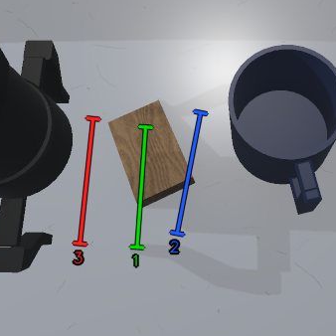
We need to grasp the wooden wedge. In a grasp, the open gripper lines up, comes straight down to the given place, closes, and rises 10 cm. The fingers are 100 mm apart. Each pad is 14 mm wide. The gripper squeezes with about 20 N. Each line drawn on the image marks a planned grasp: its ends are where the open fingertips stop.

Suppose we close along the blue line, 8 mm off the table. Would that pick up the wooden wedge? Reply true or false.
false
